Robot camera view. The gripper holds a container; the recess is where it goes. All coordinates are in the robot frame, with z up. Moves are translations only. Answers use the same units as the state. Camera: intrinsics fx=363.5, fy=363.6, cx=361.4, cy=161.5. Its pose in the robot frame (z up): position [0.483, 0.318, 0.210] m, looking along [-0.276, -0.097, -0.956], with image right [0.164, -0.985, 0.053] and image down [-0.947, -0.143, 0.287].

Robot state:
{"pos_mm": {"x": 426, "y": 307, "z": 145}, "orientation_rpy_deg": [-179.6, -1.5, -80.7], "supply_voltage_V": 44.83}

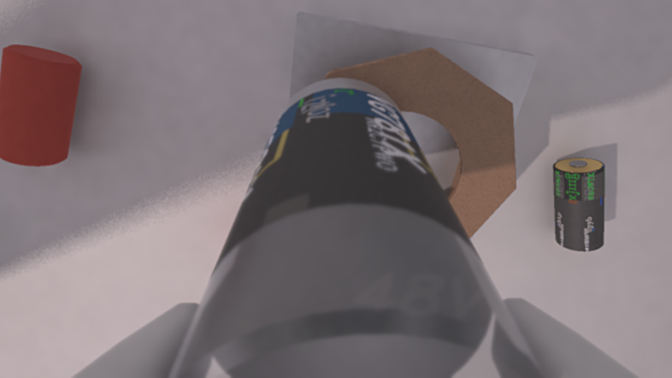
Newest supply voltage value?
44.83 V
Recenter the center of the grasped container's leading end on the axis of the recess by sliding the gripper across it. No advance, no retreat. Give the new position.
{"x": 413, "y": 277, "z": 143}
